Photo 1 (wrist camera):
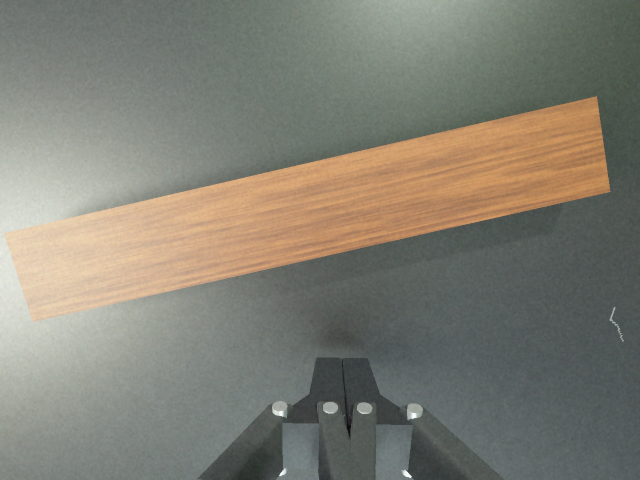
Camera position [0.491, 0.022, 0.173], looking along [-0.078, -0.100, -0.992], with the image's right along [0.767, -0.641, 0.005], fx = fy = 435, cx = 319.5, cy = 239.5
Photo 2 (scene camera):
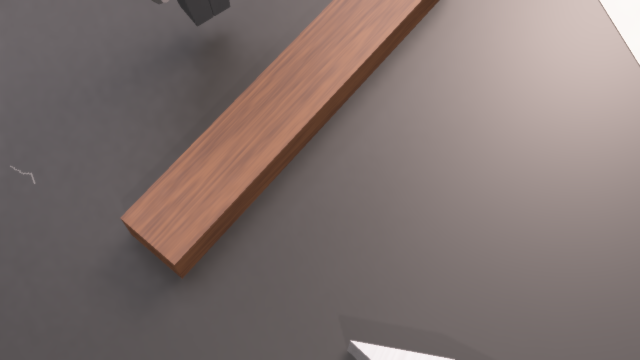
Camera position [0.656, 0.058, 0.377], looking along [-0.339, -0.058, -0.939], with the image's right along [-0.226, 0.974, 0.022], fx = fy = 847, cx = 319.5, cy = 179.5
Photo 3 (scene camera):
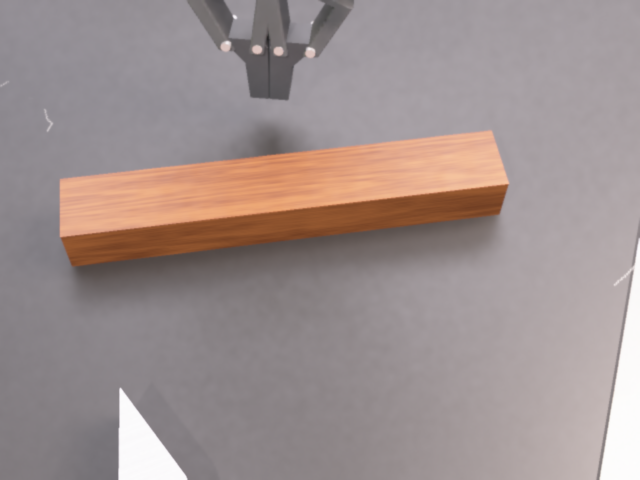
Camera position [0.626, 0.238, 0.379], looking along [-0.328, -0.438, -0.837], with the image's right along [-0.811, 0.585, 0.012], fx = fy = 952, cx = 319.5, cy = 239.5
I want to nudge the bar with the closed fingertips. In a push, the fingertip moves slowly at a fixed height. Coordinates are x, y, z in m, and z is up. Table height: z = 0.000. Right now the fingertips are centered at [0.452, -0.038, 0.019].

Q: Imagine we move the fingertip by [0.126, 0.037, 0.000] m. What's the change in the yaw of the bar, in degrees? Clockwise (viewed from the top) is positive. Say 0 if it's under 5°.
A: -21
